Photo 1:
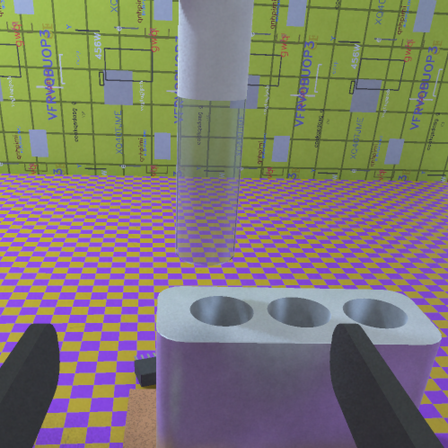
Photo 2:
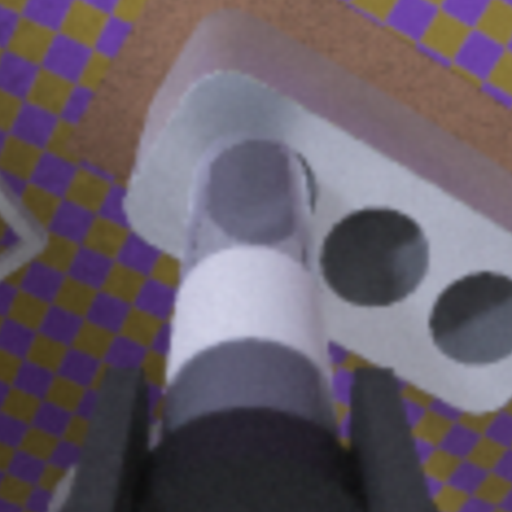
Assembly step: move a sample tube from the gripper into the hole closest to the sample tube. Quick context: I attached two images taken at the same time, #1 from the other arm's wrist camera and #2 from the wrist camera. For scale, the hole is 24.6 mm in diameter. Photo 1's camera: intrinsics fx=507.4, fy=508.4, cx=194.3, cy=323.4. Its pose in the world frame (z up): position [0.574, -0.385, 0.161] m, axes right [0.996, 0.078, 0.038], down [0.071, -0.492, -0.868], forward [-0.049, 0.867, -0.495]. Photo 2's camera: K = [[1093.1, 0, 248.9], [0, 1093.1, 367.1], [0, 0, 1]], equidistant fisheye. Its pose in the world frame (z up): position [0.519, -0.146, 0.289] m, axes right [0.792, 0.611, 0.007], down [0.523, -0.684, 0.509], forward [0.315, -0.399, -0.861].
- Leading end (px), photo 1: (204, 255)
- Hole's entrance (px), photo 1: (221, 310)
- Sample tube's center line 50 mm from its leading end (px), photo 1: (211, 112)
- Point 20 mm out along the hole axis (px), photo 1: (225, 261)
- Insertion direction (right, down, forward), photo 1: [-0.04, 0.87, 0.50]
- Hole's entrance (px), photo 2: (259, 193)
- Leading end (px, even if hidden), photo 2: (249, 183)
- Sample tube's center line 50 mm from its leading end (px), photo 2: (249, 299)
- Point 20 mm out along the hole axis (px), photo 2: (261, 230)
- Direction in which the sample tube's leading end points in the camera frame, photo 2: [0.00, -0.51, 0.86]
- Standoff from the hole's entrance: 19.6 mm
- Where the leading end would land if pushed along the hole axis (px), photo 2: (248, 150)
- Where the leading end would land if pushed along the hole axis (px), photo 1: (202, 301)
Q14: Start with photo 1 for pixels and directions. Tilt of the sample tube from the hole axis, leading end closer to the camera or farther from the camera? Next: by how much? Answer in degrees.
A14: 0 deg
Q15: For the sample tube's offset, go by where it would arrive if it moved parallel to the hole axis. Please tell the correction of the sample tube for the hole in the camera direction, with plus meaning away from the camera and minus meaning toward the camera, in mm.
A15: -6.4 mm
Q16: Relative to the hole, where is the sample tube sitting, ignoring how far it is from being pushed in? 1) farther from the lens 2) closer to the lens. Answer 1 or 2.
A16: 1
